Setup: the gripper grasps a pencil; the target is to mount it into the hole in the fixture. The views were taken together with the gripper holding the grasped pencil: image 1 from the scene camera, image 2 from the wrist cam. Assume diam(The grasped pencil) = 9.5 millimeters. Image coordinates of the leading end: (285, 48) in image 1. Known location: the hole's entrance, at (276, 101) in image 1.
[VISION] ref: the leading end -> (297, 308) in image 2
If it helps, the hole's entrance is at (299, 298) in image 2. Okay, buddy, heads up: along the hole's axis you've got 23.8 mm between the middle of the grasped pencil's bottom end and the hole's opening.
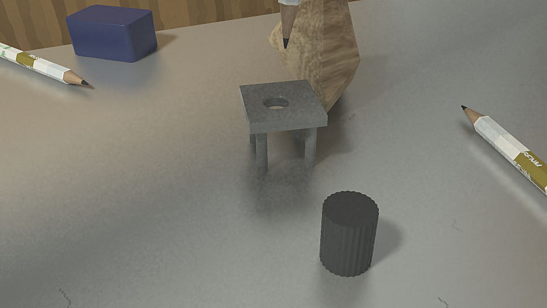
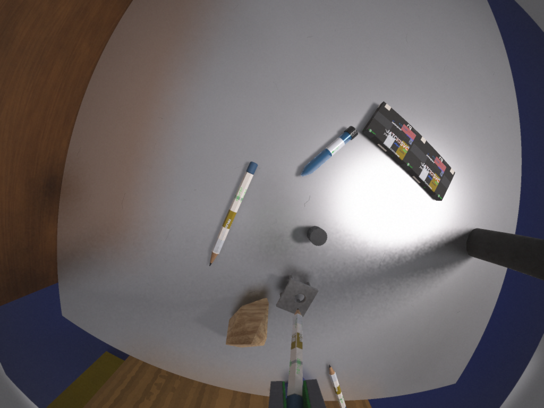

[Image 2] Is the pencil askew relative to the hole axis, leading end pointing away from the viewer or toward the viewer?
away
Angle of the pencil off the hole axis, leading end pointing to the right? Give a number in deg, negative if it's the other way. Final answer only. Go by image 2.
6
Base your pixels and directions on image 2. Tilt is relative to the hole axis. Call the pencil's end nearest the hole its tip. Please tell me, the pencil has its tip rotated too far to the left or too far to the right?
Too far to the right.
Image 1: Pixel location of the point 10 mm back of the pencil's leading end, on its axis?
(287, 24)
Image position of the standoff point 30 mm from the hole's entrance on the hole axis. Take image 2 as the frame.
(303, 311)
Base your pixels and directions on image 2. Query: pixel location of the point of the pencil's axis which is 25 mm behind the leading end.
(297, 321)
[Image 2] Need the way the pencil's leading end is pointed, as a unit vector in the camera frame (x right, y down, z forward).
[0.11, -0.01, 0.99]
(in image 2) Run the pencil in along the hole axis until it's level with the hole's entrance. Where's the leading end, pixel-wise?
(295, 298)
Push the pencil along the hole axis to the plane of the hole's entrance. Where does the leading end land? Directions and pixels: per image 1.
(285, 98)
